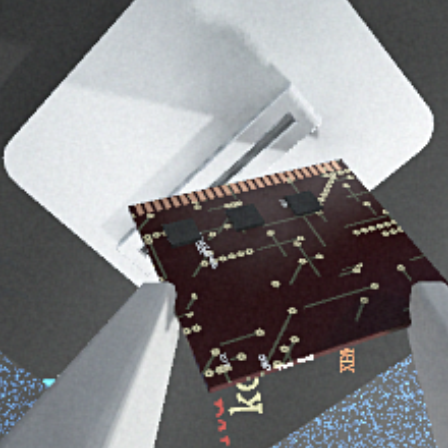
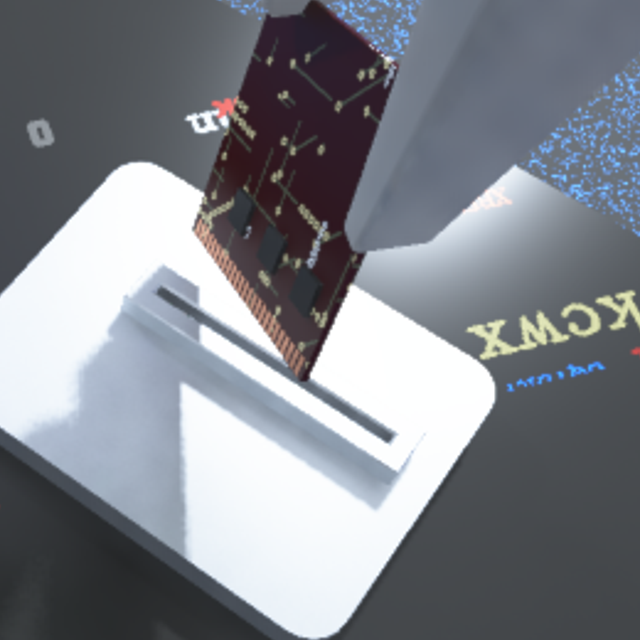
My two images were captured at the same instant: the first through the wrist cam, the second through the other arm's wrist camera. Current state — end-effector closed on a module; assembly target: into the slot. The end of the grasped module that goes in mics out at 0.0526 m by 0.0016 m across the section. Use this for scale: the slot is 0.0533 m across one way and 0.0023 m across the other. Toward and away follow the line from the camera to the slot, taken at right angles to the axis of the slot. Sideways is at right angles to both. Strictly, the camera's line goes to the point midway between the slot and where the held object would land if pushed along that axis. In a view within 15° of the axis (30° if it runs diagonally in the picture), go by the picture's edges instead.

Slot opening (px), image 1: [212, 189]
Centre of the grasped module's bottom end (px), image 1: [240, 183]
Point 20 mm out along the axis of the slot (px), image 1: [203, 222]
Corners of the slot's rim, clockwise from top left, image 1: [139, 250], [288, 114], [295, 122], [145, 255]
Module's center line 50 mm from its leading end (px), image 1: [342, 339]
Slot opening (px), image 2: [272, 361]
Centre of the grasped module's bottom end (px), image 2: [243, 300]
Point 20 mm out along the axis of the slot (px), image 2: [298, 307]
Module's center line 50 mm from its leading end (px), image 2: [347, 39]
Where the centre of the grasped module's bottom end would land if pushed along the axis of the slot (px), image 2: [231, 330]
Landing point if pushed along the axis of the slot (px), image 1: [243, 167]
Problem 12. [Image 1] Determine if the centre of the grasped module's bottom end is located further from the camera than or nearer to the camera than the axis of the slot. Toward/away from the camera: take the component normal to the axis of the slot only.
Nearer
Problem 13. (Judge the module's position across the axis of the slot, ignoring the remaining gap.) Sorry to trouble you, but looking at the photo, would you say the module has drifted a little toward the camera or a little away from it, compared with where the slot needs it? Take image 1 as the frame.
toward
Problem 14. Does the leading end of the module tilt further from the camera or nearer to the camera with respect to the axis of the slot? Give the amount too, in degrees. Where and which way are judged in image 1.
Nearer, 10 degrees
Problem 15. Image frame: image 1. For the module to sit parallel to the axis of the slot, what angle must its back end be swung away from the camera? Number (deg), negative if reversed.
-10
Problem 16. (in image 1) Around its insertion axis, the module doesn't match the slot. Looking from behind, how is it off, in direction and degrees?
Clockwise by 42°
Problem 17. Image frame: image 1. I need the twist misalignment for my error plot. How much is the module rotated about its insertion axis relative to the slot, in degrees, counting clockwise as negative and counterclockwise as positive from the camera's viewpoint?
-42°
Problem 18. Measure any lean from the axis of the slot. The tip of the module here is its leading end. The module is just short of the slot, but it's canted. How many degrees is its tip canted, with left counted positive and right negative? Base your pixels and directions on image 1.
+28°
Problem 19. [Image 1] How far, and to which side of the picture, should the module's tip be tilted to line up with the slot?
28° to the right
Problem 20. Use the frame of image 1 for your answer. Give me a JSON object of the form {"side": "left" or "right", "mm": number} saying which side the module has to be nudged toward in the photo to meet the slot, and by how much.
{"side": "left", "mm": 6}
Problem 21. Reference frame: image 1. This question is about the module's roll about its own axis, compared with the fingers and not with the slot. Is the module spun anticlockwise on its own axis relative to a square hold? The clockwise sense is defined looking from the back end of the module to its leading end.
No
